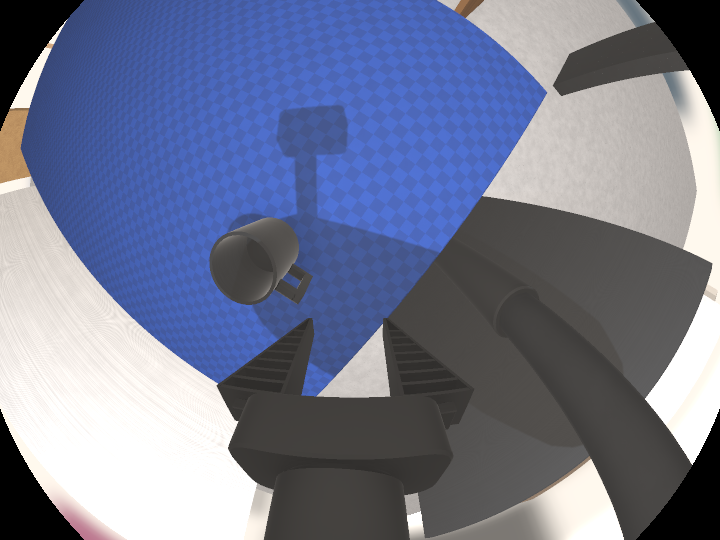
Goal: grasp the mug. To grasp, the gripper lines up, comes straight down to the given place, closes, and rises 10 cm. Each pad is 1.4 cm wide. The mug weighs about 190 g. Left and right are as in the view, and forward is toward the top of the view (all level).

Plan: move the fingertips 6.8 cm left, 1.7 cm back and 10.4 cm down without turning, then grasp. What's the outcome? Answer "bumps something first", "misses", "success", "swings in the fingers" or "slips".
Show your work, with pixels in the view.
Open fingertips: (271, 286) and (311, 286)
Their height above the table: 3.9 cm
Way in: a finger hits the mug at (254, 300).
Answer: bumps something first
